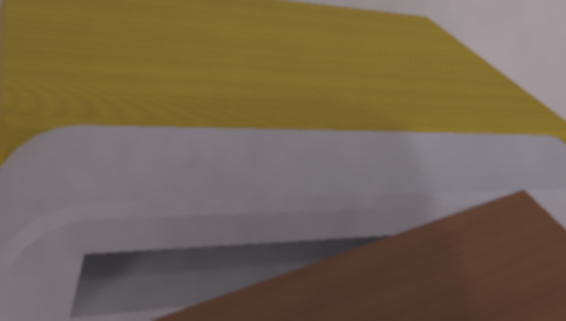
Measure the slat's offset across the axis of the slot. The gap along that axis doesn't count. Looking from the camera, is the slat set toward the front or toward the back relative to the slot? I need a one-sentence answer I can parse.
It is set toward the front.

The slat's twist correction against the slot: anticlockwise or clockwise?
The twist correction is clockwise.

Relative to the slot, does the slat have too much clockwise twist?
No.

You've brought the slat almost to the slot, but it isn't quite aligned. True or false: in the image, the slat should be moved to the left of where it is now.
True
